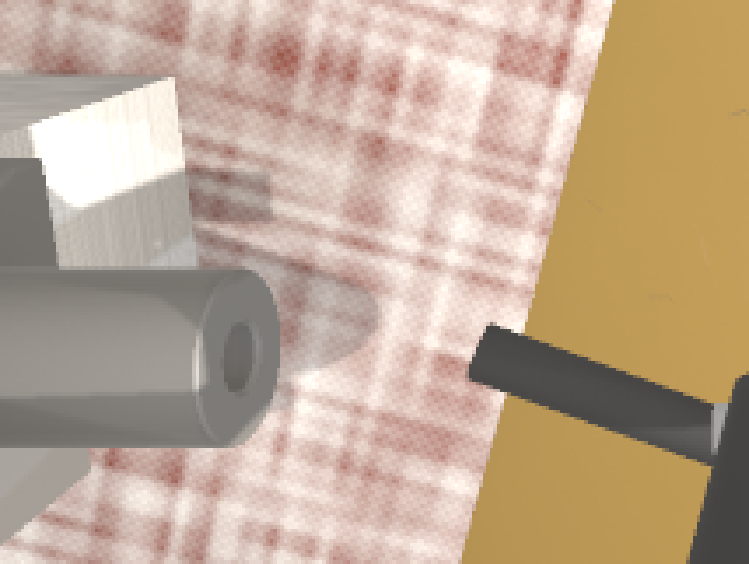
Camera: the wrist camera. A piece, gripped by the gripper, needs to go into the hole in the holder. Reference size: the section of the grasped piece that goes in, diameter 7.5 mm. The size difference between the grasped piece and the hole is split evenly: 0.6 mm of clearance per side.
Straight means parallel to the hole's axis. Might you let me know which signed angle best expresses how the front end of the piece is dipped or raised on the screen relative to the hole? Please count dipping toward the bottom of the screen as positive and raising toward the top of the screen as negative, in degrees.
-20°
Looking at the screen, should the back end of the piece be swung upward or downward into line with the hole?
upward
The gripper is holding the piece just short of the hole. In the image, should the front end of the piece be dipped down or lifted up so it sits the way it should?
down
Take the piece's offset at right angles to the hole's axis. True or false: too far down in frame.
False
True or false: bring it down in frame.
True
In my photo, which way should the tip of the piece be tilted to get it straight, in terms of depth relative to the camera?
Away from the camera
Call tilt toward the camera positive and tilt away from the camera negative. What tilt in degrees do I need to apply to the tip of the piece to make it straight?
-9°
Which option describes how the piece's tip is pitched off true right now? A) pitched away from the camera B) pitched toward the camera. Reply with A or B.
B
